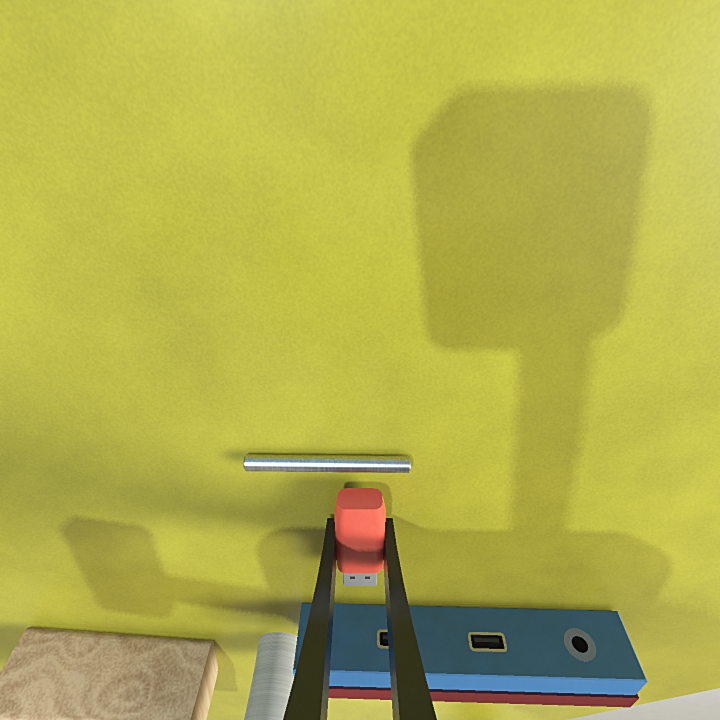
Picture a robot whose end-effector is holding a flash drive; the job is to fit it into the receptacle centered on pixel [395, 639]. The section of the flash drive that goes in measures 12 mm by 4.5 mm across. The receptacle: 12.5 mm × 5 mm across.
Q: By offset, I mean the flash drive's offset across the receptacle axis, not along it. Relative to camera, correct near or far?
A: Near
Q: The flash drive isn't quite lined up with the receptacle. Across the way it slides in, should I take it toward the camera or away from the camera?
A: toward
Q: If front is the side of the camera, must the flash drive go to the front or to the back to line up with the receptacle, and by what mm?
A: To the front, 5 mm.
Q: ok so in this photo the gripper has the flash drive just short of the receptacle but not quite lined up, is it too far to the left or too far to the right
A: too far to the left
